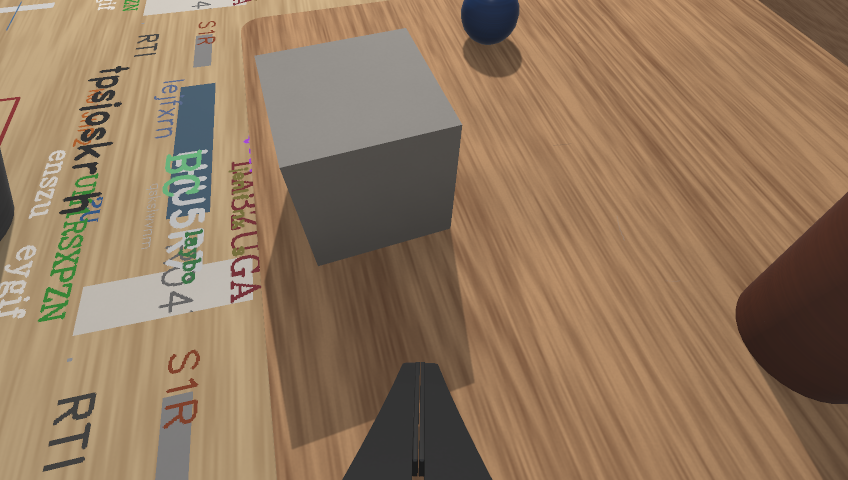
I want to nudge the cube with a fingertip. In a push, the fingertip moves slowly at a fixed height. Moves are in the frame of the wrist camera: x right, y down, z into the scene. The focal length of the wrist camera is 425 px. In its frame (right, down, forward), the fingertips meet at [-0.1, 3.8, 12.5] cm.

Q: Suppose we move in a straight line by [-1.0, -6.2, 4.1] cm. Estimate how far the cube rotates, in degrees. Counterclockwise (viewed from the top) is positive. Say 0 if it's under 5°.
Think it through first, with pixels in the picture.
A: The push goes from [420, 368] to [396, 177].
In the picture, it goes mostly up.
The center of mass is at [361, 149]. Projected to the push's height, it's at [364, 175].
The push's line passes right of the center of mass.
Pushing up, right of the center of mass, turns it counterclockwise.
Answer: 17
